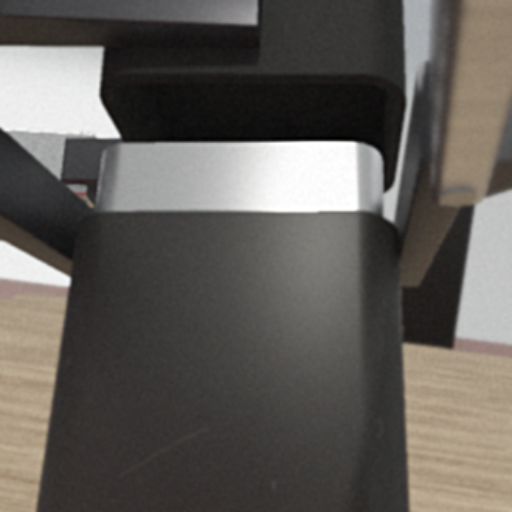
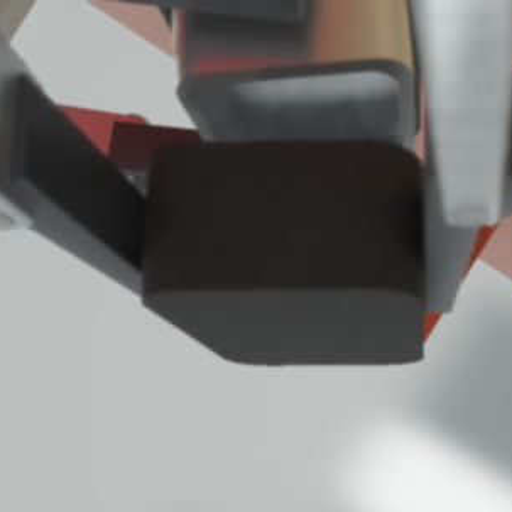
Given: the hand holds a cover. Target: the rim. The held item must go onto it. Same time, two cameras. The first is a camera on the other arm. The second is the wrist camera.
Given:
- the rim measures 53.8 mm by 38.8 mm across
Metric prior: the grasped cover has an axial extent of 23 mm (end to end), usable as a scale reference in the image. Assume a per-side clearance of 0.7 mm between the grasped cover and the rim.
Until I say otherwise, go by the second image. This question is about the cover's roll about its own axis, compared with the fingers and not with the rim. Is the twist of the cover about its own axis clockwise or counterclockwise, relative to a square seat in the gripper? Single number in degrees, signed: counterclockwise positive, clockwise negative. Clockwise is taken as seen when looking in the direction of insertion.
0

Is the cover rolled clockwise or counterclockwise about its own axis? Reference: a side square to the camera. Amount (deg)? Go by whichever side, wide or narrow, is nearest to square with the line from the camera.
10 degrees counterclockwise

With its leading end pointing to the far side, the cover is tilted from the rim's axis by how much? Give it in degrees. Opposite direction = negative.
-1

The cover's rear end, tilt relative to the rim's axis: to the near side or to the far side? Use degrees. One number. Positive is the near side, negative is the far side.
-1

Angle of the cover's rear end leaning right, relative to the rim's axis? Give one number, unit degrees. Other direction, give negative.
-5

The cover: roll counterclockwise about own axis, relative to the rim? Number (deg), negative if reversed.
0

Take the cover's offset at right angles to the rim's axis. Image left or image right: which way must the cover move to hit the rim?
Image right

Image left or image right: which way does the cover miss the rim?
Image left

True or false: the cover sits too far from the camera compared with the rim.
True
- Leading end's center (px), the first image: (263, 148)
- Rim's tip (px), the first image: (253, 203)
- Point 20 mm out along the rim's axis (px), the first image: (256, 127)
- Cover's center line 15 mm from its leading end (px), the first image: (265, 88)
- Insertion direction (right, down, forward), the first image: [0.01, 0.95, -0.32]
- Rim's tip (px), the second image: (316, 153)
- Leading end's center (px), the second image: (309, 219)
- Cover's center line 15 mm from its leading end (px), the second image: (308, 293)
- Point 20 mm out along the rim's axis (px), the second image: (323, 252)
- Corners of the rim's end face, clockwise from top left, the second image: (163, 76), (413, 54), (416, 204), (252, 219)
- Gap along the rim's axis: 12.3 mm
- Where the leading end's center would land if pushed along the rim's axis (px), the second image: (305, 160)
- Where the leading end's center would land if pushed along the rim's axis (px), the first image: (261, 196)
